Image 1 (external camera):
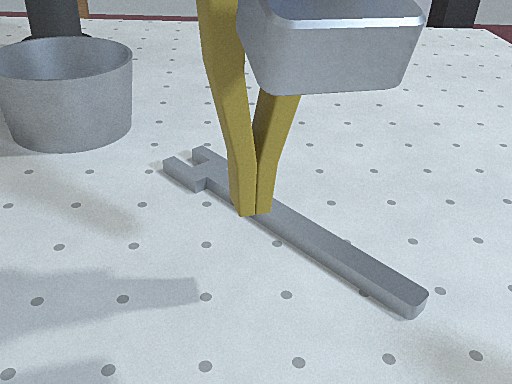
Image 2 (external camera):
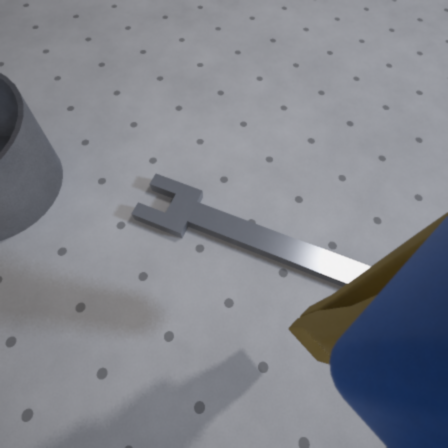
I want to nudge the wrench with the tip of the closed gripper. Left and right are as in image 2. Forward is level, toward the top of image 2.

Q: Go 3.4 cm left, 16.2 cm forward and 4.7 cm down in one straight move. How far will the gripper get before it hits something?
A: All the way
